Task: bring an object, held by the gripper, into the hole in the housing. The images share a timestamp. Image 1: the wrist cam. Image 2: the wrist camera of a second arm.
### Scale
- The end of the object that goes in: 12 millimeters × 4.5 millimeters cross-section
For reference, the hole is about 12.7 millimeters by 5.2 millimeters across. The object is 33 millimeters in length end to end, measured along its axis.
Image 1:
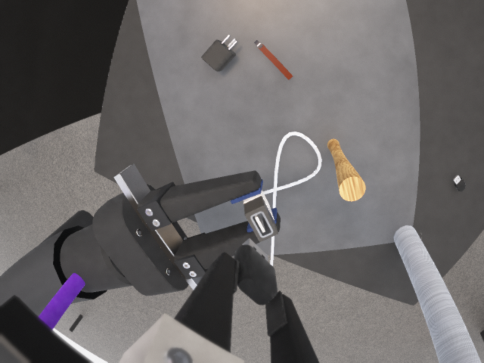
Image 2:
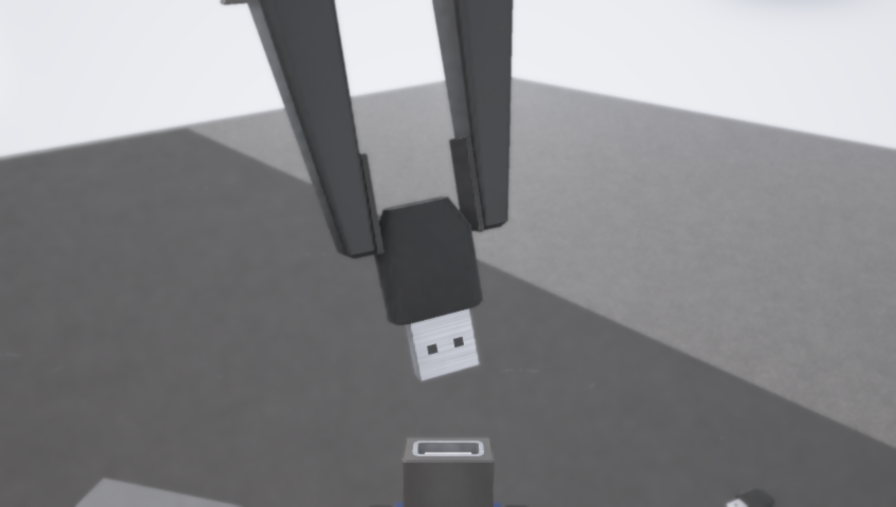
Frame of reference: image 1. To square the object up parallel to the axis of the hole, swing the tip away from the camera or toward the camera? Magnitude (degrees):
toward, 10 degrees
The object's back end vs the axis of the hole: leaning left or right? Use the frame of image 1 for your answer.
left
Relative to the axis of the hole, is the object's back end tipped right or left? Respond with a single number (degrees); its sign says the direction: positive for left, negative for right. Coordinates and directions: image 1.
3
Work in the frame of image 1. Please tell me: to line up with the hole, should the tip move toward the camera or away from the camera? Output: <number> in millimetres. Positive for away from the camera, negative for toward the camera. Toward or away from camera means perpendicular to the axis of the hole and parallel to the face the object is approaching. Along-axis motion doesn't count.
-1
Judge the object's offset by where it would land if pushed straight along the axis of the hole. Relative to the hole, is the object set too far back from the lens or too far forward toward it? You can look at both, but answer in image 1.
Too far back from the lens, 1 mm.
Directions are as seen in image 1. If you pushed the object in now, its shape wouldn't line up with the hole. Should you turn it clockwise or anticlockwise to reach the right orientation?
Turn it clockwise.
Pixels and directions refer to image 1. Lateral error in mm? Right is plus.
-5 mm
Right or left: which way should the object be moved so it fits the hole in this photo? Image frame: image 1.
right
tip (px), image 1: (255, 250)
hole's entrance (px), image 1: (262, 224)
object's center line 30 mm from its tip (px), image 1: (254, 287)
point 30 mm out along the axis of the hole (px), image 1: (269, 260)
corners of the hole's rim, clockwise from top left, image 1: (251, 217), (261, 212), (271, 232), (262, 236)
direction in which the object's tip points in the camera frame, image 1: [0.05, -0.18, 0.98]
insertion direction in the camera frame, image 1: [-0.04, -0.33, 0.94]
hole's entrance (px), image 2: (448, 448)
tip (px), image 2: (447, 370)
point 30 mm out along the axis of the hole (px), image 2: (448, 308)
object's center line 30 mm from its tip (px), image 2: (418, 219)
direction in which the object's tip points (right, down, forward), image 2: [0.18, 0.96, 0.20]
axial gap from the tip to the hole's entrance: 19 mm
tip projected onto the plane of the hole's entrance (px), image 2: (447, 460)
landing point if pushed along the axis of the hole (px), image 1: (252, 228)
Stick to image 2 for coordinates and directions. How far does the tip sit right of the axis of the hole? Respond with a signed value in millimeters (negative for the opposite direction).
0
